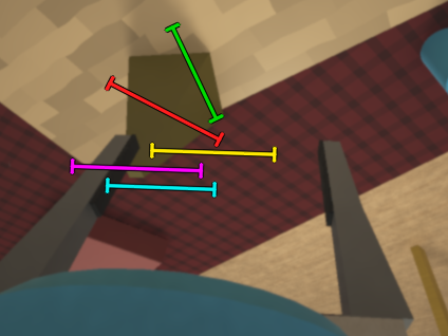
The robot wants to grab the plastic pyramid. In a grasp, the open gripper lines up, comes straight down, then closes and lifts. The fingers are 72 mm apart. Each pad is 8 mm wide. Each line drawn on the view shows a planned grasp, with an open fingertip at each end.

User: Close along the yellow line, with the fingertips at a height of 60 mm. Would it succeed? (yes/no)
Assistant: no
